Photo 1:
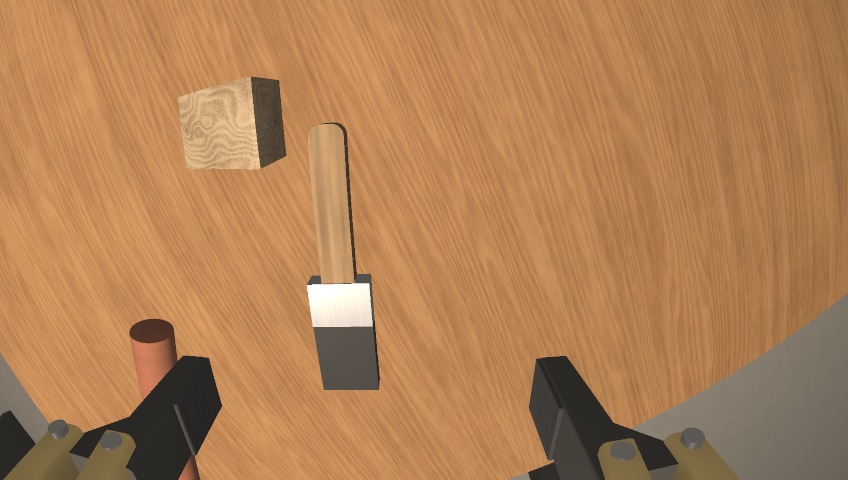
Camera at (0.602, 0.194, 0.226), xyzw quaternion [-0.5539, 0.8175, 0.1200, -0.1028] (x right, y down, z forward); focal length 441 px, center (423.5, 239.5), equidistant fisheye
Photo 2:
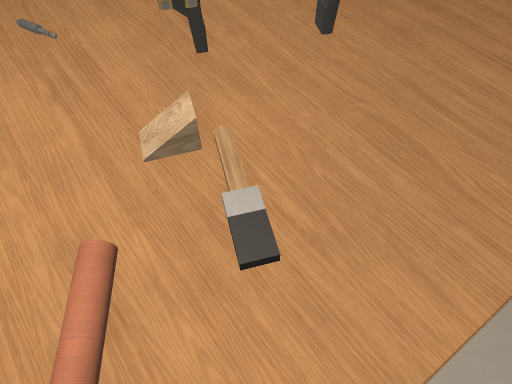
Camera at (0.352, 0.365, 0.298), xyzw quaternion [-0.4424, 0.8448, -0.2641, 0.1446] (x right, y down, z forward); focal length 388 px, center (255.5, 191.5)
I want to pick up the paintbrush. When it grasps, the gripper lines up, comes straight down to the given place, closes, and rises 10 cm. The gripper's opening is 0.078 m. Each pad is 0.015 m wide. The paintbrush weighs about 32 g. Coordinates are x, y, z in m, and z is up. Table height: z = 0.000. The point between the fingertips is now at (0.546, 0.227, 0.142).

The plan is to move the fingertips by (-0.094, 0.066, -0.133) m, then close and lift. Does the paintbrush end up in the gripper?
No
